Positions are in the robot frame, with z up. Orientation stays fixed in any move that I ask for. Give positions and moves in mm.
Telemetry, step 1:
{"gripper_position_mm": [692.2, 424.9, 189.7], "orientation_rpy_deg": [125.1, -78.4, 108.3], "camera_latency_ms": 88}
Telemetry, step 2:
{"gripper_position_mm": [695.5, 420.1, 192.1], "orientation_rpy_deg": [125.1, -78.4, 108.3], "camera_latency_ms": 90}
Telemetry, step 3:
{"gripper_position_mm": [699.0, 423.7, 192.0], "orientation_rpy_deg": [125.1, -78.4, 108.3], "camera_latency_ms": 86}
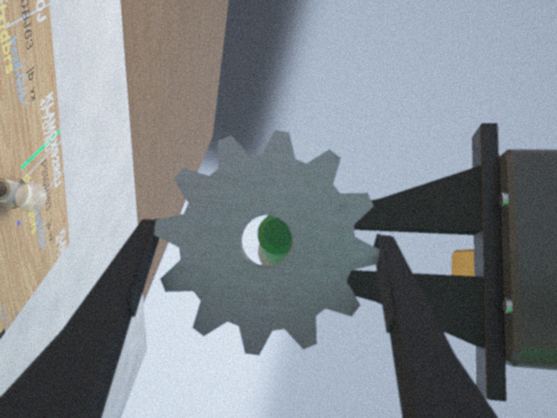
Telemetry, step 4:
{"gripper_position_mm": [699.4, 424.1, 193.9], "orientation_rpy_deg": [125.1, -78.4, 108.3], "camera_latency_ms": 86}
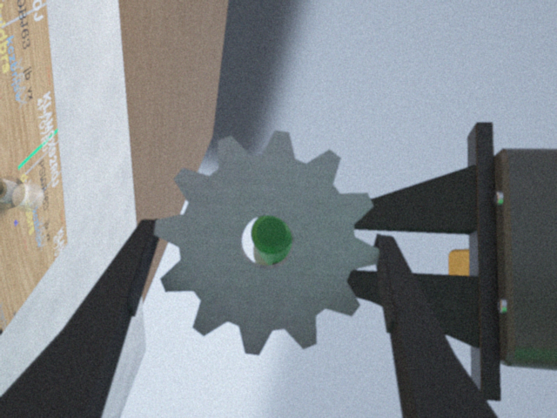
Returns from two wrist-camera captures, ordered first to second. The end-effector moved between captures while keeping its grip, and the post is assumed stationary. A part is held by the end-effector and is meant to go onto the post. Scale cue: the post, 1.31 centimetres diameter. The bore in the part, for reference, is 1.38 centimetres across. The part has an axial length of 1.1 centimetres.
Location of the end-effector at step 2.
[695.5, 420.1, 192.1]

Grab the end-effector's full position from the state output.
[699.4, 424.1, 193.9]
